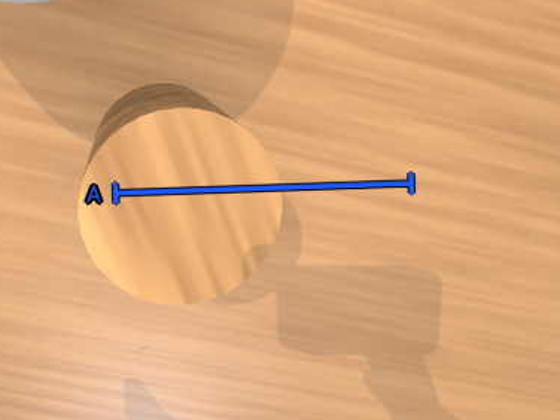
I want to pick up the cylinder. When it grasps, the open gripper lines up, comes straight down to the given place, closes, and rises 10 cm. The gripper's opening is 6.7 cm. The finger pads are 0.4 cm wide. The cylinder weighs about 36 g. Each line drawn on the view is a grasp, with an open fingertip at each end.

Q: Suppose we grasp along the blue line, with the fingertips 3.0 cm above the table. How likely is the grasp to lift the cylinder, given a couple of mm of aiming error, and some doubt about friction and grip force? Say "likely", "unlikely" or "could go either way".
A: unlikely
